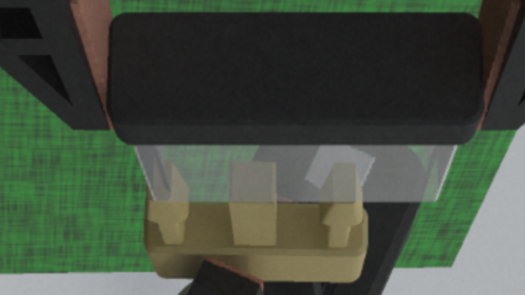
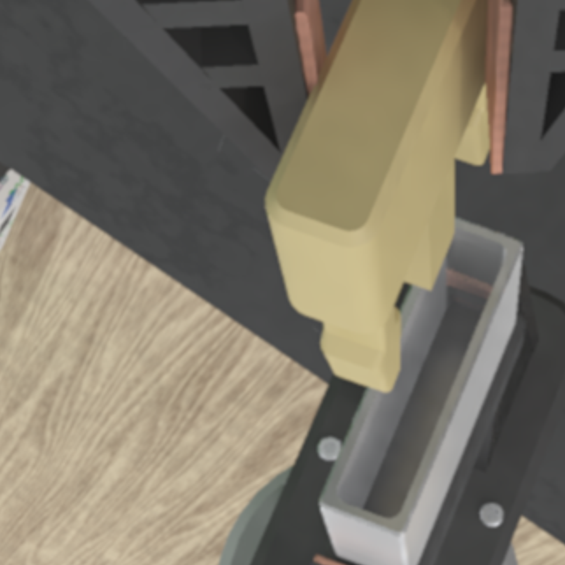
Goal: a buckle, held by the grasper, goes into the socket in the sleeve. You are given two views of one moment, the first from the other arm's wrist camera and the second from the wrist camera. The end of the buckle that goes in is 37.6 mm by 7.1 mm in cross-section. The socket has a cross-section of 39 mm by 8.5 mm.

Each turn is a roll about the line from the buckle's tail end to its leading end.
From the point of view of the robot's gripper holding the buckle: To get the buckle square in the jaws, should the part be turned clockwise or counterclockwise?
counterclockwise
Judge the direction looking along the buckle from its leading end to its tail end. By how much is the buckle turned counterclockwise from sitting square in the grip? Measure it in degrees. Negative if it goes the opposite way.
24
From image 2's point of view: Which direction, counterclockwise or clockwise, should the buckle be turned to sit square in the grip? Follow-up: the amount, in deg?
counterclockwise, 24°
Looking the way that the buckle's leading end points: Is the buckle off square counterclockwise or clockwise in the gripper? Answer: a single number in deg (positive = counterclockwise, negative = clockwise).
-24
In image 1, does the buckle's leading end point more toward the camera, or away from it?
toward
